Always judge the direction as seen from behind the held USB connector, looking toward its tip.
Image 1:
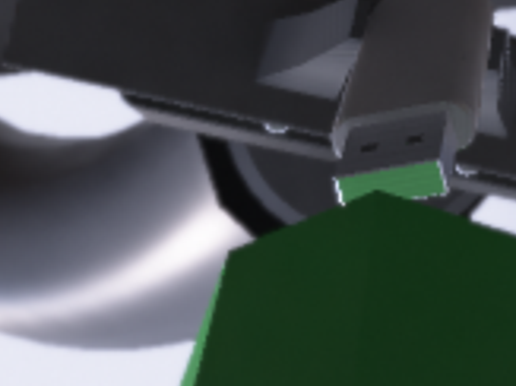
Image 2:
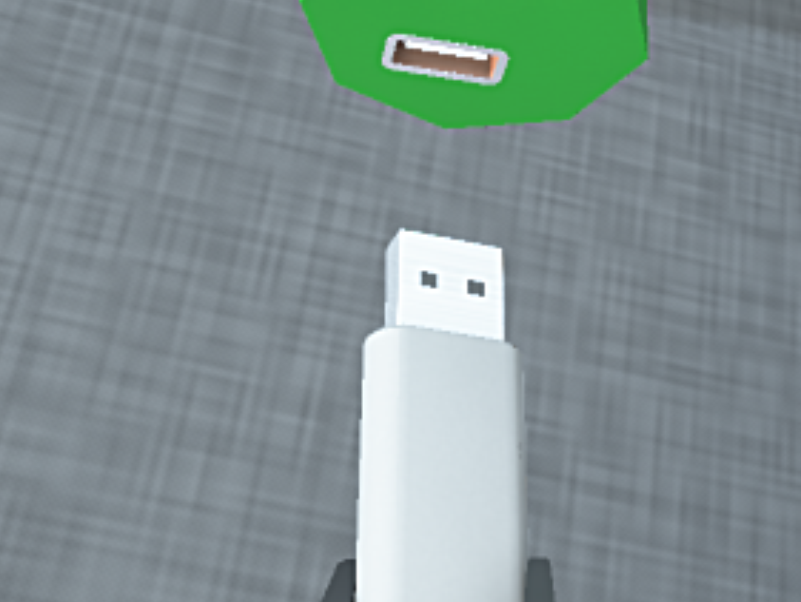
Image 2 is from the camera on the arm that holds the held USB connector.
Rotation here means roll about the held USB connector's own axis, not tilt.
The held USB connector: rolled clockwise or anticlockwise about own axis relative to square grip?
clockwise
